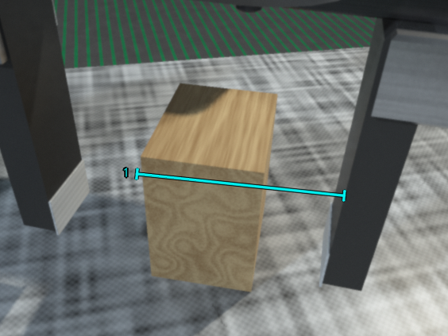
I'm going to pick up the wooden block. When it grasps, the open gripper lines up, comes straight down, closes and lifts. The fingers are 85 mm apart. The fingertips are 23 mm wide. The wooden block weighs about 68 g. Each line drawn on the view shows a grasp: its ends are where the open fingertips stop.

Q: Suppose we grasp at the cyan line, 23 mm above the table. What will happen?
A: It's held firmly, and lifts cleanly.
